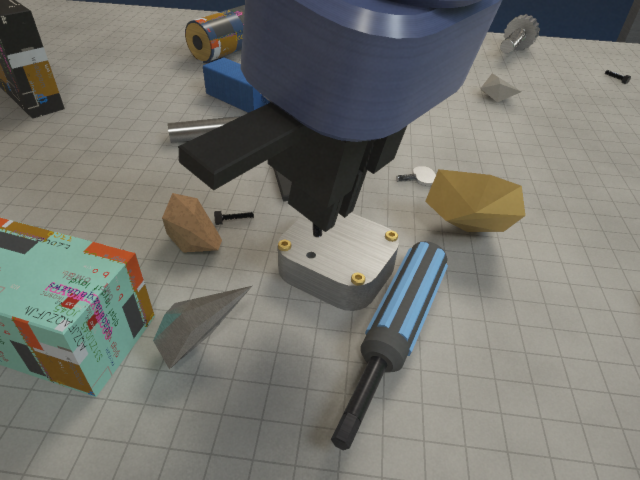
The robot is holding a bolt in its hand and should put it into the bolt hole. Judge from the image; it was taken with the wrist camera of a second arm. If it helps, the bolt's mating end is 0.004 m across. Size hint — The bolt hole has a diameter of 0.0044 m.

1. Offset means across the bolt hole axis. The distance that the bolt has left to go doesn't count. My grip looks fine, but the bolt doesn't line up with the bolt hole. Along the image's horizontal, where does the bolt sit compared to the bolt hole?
To the right of it.
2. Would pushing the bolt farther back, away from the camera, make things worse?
No
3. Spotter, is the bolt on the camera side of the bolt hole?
Yes
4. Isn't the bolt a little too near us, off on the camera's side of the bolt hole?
Yes
